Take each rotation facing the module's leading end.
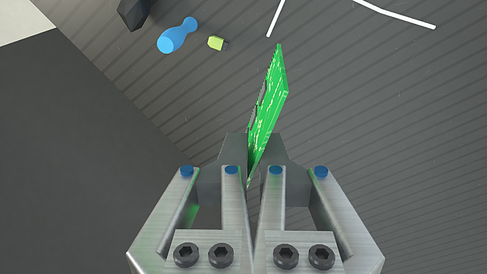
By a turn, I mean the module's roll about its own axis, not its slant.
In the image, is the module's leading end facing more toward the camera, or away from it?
away
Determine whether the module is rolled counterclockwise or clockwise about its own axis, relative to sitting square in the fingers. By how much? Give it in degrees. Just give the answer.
counterclockwise, 18 degrees
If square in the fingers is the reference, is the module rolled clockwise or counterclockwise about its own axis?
counterclockwise
